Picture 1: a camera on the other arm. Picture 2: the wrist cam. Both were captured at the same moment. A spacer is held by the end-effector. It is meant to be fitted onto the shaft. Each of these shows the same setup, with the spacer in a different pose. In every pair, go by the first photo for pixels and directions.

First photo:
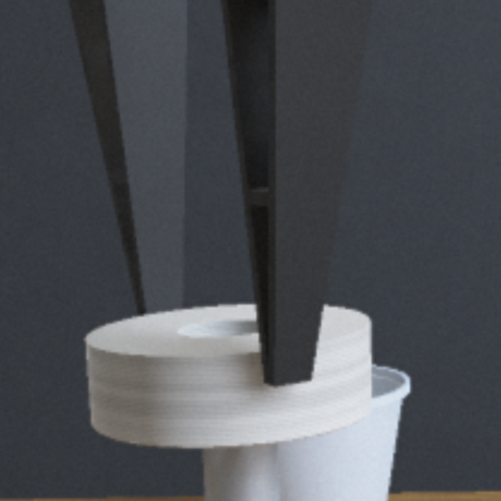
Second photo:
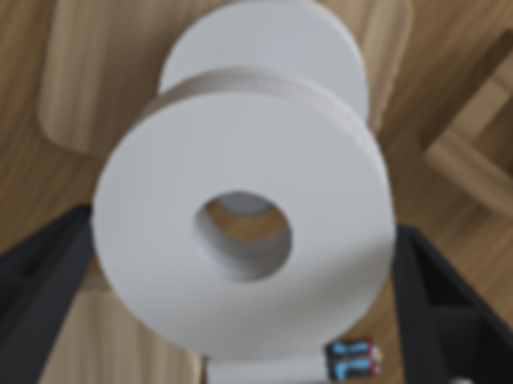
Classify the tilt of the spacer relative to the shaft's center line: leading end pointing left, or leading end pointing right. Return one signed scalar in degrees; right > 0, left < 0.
0
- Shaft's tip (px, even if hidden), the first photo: [238, 413]
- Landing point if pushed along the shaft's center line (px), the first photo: [230, 416]
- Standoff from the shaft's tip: 0.4 mm

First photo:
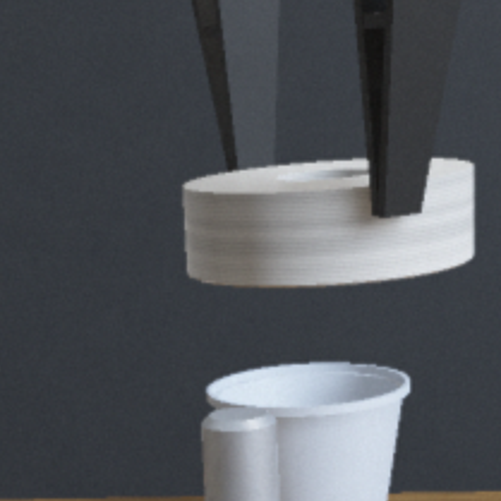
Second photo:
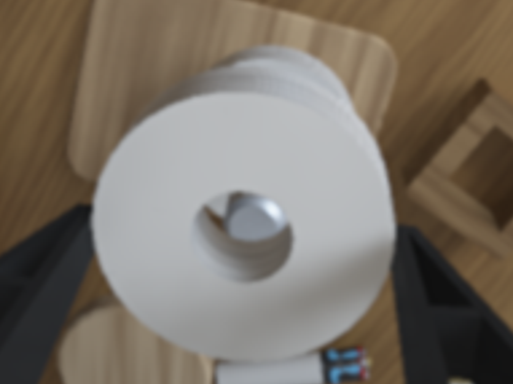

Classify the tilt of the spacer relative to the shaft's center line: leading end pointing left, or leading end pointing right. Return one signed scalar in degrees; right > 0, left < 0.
0
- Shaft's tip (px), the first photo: [238, 413]
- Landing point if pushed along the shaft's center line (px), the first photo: [331, 399]
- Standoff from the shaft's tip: 22.0 mm

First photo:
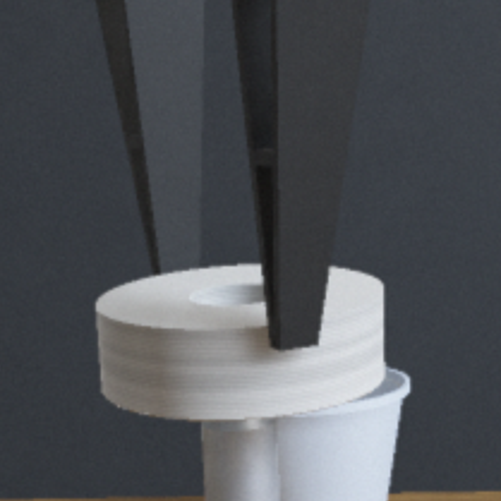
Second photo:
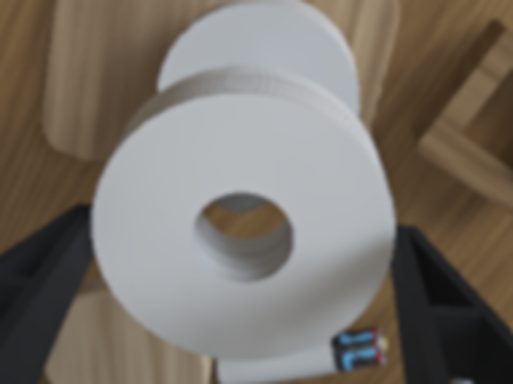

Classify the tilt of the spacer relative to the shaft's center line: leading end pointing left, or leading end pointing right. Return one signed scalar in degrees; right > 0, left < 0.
0
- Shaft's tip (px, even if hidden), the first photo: [238, 413]
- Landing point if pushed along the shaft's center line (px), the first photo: [242, 415]
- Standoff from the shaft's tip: 5.7 mm

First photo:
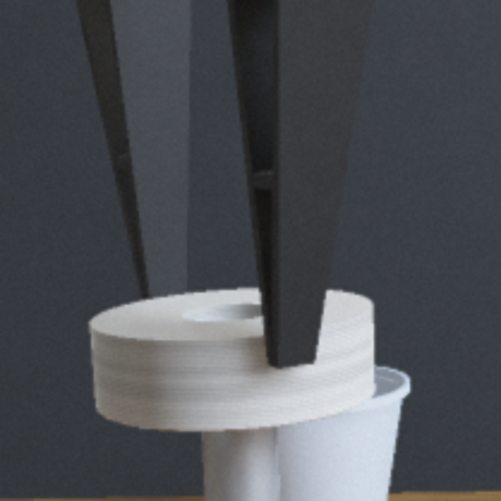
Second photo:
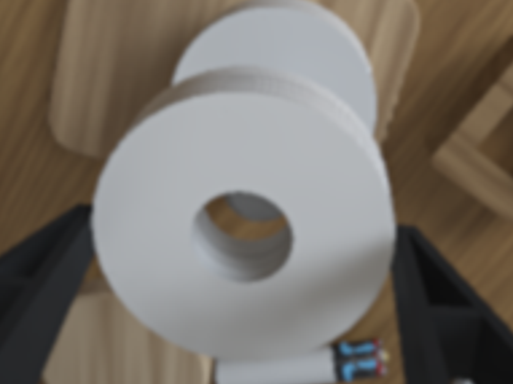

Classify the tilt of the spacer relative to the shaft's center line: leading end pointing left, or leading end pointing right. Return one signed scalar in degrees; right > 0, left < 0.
0
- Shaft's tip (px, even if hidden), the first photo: [238, 413]
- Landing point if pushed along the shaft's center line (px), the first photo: [234, 412]
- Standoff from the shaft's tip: 2.4 mm

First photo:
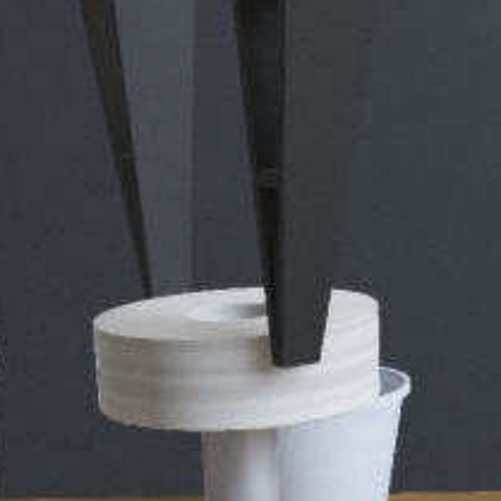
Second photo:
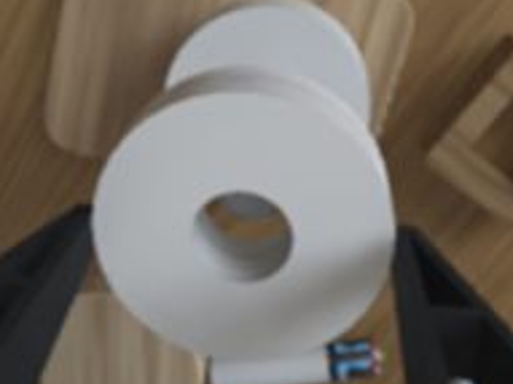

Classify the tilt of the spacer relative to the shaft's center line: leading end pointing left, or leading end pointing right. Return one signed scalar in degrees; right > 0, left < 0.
0
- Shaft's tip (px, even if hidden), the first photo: [238, 413]
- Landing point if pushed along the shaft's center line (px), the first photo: [238, 413]
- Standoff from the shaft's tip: 2.7 mm

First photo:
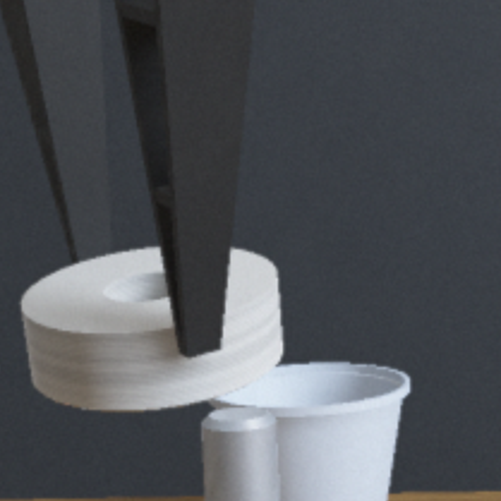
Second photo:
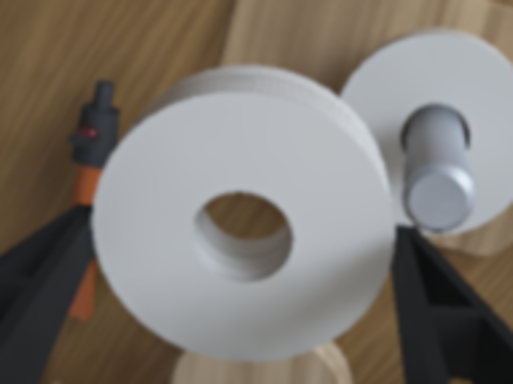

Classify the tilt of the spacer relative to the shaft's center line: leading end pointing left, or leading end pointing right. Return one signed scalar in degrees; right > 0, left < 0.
+3
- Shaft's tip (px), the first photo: [238, 413]
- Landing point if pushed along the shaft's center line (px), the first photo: [157, 383]
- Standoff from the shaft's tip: 3.9 mm
